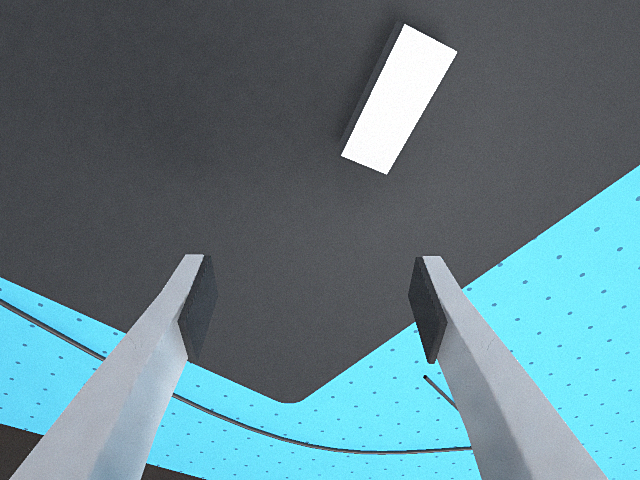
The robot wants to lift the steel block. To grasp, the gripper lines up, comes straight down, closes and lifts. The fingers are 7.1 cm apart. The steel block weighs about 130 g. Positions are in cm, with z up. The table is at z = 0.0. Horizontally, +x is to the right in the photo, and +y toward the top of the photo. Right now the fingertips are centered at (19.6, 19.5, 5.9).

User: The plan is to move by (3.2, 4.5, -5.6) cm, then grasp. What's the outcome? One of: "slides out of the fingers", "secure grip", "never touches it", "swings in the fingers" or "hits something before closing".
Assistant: secure grip

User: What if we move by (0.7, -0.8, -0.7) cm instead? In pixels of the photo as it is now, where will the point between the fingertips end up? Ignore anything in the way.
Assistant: (332, 278)

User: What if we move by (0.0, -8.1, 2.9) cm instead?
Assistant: (315, 466)

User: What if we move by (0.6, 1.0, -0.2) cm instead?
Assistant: (330, 249)
